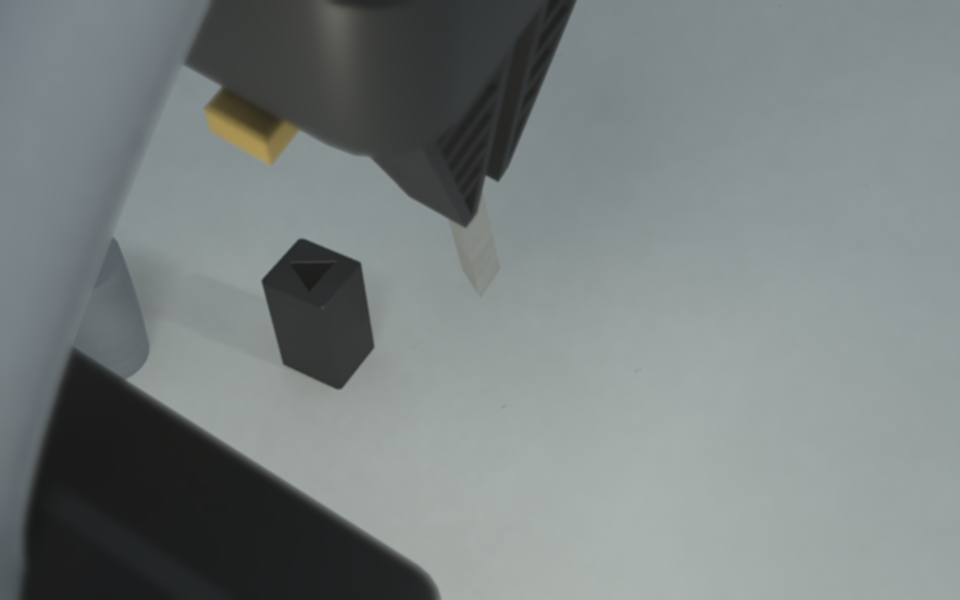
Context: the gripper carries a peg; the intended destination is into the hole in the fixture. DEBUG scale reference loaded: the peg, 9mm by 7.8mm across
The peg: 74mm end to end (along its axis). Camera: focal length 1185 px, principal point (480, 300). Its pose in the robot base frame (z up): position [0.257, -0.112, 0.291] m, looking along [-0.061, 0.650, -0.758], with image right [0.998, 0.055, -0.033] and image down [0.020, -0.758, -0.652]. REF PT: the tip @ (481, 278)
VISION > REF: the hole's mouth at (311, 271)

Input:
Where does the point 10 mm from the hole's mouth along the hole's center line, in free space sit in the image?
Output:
(305, 243)

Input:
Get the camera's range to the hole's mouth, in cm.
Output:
29.8 cm

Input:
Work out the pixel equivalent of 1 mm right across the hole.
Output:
4.0

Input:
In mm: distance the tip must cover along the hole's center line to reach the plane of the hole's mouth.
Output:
9.8 mm

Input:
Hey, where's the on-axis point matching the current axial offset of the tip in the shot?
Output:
(305, 244)

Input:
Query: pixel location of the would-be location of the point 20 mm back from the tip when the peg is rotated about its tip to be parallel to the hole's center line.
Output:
(478, 219)

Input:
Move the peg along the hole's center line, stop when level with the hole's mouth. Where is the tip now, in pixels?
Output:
(482, 305)

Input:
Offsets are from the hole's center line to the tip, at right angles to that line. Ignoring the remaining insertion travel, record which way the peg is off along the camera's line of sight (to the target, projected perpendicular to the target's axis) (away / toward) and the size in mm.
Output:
Toward, 18.5 mm

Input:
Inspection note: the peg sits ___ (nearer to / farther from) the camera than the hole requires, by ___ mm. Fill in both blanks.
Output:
Nearer to, 18.5 mm

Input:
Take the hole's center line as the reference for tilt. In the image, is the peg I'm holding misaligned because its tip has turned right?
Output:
Yes

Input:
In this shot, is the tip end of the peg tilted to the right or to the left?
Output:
It's tilted to the right.

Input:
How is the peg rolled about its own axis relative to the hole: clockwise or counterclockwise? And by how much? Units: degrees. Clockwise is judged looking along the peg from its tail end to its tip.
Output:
clockwise, 3°

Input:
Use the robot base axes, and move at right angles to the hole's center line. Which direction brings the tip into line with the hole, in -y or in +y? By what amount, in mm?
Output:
+y, 10.1 mm

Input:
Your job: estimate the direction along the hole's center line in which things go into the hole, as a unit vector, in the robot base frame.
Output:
[0.00, 0.00, -1.00]

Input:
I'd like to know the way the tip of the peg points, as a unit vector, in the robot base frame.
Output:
[0.09, 0.20, -0.98]

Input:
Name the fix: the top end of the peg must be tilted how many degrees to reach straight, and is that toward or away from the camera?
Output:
10 degrees away from the camera

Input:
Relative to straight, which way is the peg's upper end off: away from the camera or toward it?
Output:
Its upper end is off toward the camera.
